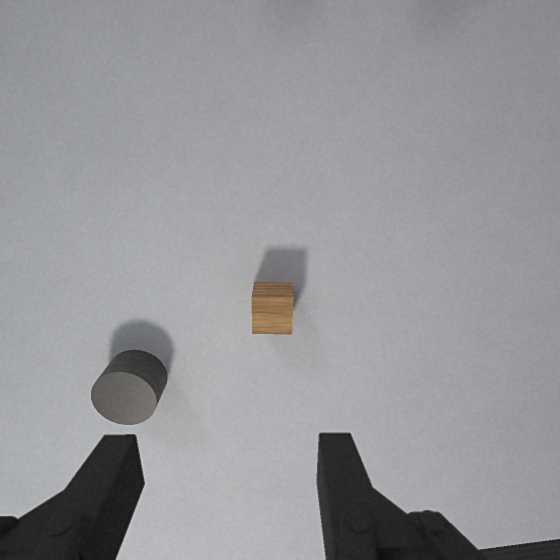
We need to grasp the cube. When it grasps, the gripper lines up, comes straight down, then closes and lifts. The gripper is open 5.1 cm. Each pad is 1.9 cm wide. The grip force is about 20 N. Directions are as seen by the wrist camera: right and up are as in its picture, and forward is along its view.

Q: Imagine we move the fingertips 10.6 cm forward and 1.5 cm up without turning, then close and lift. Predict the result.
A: The fingers miss it, and close on air.

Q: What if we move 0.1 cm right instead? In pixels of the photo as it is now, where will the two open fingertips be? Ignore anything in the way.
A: (142, 460) and (319, 459)

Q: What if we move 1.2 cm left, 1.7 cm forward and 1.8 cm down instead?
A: (124, 488) and (276, 487)
